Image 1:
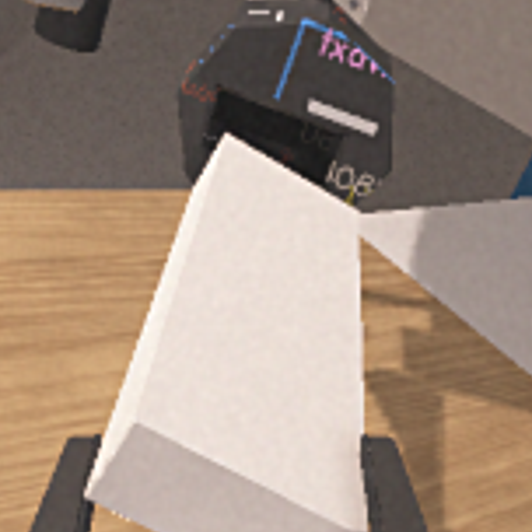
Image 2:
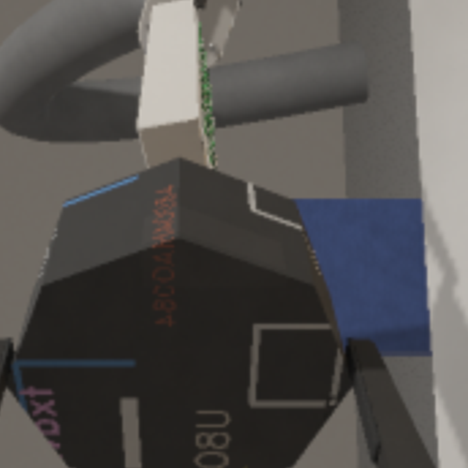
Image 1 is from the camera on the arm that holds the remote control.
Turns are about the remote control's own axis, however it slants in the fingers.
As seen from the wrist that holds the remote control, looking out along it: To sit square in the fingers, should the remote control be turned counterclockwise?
Yes
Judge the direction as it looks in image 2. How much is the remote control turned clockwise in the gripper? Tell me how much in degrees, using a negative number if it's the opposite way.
-30
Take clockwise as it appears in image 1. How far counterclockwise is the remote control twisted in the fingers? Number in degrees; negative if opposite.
-30
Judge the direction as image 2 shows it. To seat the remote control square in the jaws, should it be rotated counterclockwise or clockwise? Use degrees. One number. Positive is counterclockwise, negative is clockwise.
-30
